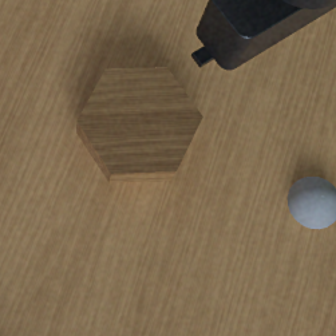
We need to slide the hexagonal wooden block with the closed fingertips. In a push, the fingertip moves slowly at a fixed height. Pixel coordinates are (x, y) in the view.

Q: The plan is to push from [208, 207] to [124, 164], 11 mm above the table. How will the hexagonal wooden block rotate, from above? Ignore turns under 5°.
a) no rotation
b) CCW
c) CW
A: c
